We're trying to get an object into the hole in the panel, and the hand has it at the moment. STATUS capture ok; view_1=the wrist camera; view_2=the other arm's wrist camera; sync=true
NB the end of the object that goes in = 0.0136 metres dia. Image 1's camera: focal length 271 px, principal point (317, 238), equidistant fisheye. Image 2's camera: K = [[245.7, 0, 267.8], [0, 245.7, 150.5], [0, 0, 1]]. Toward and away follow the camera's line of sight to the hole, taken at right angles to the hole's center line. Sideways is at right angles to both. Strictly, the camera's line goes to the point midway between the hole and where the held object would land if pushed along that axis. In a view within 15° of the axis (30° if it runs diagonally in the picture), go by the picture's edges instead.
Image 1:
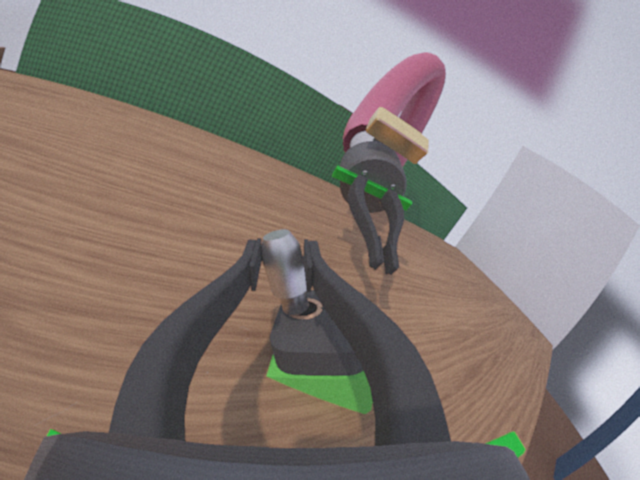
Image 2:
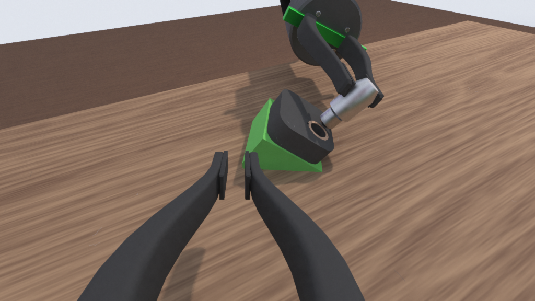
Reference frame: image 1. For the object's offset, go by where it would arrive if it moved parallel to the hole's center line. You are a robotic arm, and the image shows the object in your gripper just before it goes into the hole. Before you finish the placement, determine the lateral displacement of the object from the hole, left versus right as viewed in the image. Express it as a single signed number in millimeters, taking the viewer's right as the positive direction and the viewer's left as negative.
-4.2 mm

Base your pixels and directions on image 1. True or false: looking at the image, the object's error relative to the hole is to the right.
False

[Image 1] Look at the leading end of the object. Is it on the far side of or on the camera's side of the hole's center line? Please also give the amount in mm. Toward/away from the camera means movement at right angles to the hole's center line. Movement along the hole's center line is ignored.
camera's side, 5.8 mm

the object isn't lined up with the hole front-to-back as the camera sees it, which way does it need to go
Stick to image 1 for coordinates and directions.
back, away from the camera

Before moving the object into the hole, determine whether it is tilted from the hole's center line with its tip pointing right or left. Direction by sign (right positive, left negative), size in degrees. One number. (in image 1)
7

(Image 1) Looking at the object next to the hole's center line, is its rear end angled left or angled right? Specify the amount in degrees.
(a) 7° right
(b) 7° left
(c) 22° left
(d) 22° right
b
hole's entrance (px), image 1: (304, 308)
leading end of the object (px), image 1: (296, 309)
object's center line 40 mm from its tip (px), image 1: (277, 239)
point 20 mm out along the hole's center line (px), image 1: (301, 276)
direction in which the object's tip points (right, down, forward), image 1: [0.19, 0.91, 0.37]
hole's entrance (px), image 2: (318, 130)
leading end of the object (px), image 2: (324, 123)
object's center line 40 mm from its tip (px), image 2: (369, 86)
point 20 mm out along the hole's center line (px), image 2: (337, 111)
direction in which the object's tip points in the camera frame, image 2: [-0.64, 0.56, 0.53]
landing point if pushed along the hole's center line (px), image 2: (320, 127)
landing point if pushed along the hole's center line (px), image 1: (297, 315)
